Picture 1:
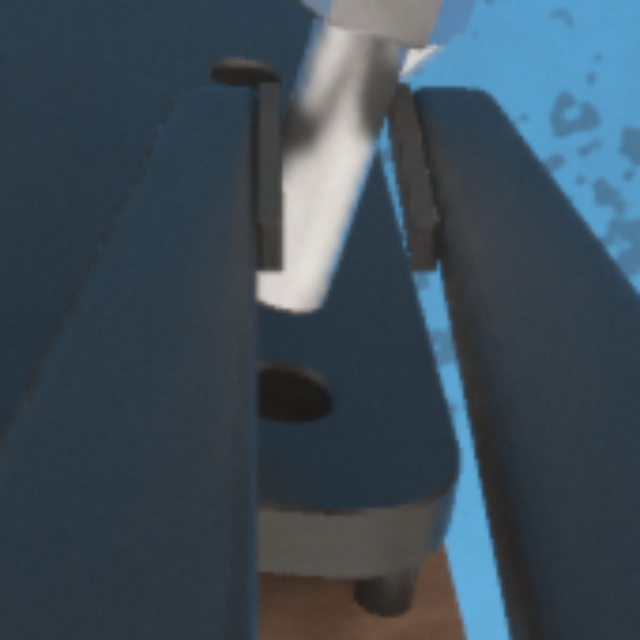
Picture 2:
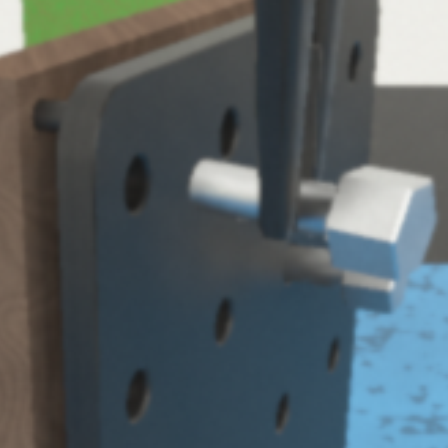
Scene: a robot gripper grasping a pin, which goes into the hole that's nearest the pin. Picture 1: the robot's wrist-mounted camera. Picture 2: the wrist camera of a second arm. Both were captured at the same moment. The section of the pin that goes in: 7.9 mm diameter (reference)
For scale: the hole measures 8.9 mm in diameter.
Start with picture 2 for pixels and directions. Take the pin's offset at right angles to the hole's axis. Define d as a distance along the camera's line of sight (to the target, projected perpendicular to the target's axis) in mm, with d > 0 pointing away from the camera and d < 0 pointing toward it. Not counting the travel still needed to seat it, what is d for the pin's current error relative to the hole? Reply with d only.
1
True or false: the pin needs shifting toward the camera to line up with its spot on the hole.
True
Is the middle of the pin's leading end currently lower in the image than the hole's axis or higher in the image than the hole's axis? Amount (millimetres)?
higher, 1 mm
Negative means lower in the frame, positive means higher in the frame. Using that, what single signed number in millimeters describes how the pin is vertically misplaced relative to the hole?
+1 mm
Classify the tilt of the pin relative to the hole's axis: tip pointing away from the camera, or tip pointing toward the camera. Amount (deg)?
away, 8.2°
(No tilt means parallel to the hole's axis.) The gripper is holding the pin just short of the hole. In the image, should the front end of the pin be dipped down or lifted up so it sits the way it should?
down
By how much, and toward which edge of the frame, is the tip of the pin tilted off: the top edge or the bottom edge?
3.9° toward the top edge
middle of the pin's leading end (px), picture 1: [277, 294]
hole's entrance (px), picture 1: [282, 390]
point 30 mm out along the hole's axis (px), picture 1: [331, 72]
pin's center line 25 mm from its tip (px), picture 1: [365, 24]
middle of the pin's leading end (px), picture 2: [198, 184]
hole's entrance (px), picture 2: [137, 184]
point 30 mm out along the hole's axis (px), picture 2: [316, 208]
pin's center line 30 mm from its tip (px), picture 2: [371, 221]
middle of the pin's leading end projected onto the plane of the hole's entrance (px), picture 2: [142, 176]
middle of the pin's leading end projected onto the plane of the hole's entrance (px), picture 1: [262, 394]
